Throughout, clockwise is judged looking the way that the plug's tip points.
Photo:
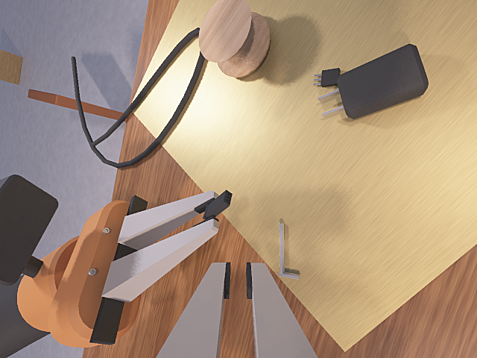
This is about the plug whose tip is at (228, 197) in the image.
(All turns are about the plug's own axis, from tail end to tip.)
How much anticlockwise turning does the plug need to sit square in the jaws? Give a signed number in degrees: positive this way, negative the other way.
-13
